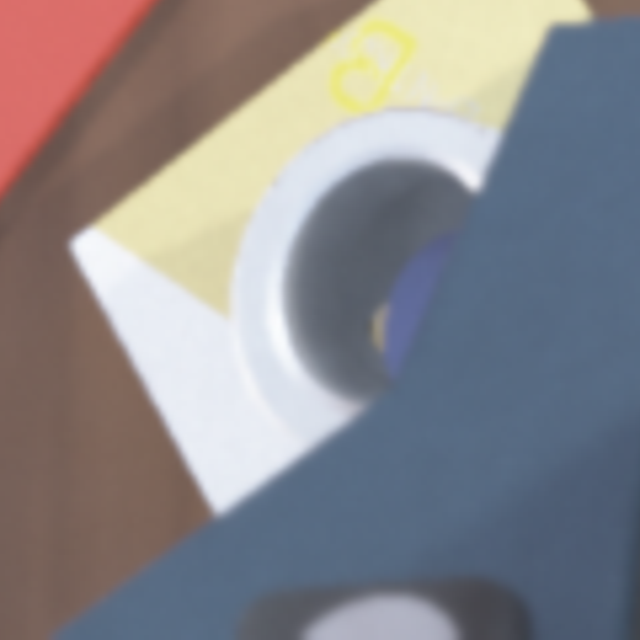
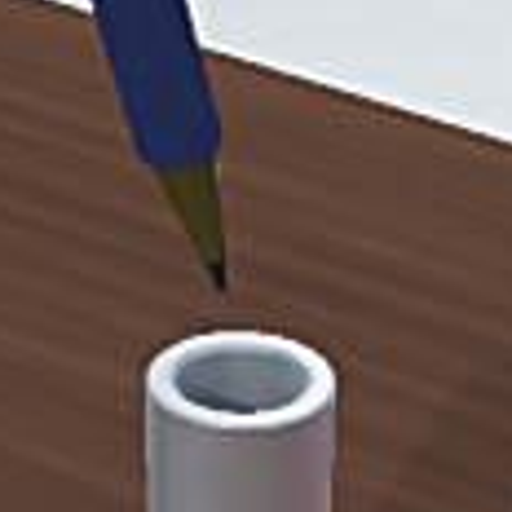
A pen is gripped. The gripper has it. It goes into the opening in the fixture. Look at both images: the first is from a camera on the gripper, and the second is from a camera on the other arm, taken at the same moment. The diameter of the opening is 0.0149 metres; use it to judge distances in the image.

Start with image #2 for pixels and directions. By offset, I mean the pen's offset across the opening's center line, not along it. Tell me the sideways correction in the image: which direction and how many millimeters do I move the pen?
Right, 2 mm

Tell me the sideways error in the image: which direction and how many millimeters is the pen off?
Left, 2 mm

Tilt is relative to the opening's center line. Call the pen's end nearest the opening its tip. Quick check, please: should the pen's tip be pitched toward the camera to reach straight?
Yes

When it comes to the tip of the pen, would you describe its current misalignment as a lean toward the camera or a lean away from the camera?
Away

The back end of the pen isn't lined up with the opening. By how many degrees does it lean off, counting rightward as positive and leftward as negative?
-12°

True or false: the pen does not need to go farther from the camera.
True

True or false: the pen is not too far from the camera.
False

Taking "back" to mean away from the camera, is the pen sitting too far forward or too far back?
too far back
